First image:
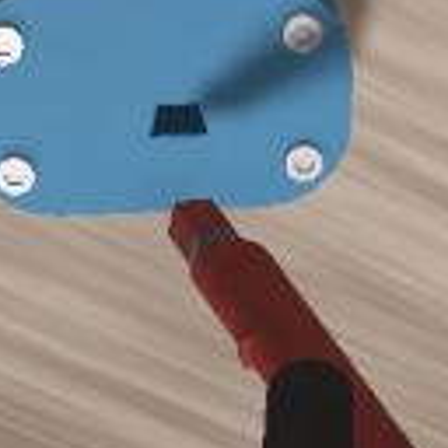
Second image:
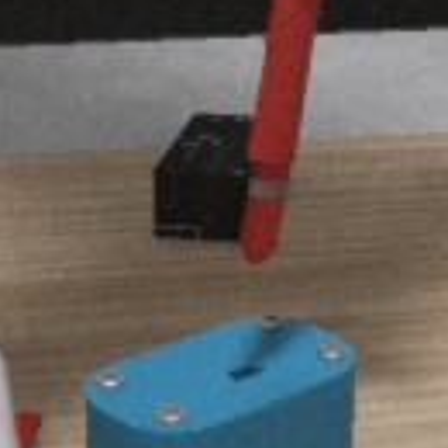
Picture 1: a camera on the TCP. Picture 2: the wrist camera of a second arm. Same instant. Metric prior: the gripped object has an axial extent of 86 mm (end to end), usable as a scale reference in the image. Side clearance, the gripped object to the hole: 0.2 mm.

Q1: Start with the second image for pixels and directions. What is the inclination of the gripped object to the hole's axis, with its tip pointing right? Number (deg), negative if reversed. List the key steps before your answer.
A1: Tip at (254, 261)
30 mm back along its center line: (287, 61)
If it were straight, that would be at (254, 65)
The difference has a component of 33.2 px right
At about 6.9 px/mm, that's 33.2 / 6.9 = 4.8 mm
Its tail end leans asin(4.8 / 30) = 9° that way, so its tip points left
So: -9
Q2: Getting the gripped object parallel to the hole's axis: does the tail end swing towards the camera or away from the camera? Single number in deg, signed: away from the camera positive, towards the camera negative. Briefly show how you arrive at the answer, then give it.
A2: If it were straight, the gripped object would be seen about 68° from end-on
It's seen about 77° from end-on
Its tail end leans 77 - 68 = 9° away from the camera, so its tip points towards the camera
So: -9
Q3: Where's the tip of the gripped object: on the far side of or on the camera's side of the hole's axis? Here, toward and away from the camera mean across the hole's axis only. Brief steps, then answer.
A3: The second image: tip at (254, 261), hole at (244, 371)
The first image: tip at (187, 207), hole at (178, 120)
Let g be the gap along the axis, d the offset away from the second image's camera, and s the offset to the right in the second image
s ≈ 1.4 mm
In the second image it looks 15.8 mm out along the axis: 0.9 g + 0.43 d = 15.8
In the first image it looks 8.8 mm out along the axis: 0.37 g - 0.67 d + 0.64 s = 8.8
Solving: g = 18.4 mm, d = -1.7 mm
So: camera's side
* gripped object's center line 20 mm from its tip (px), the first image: (244, 286)
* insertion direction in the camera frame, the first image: [-0.11, -0.53, 0.84]
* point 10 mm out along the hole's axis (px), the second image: (244, 309)
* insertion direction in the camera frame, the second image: [-0.02, 0.96, 0.26]
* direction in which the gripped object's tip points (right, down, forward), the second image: [-0.17, 0.98, 0.09]
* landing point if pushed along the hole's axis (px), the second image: (253, 375)
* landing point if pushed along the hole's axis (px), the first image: (179, 139)
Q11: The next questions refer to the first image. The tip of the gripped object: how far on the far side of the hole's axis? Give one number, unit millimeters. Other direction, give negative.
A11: 2.2
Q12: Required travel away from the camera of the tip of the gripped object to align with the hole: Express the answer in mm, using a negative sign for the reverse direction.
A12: -2.2
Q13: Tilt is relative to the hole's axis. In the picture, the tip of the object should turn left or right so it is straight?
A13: right
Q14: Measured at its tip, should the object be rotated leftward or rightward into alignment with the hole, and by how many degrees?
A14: Rightward, 13°
